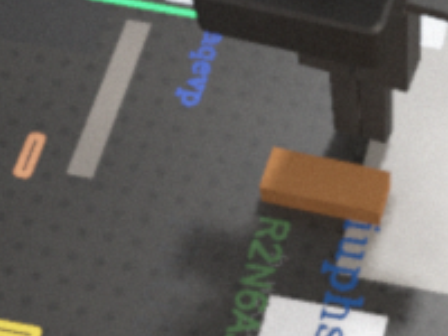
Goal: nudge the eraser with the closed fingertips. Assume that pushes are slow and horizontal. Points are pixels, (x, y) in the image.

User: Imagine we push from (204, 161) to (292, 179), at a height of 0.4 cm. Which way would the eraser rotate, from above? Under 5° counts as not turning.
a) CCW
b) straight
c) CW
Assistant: b
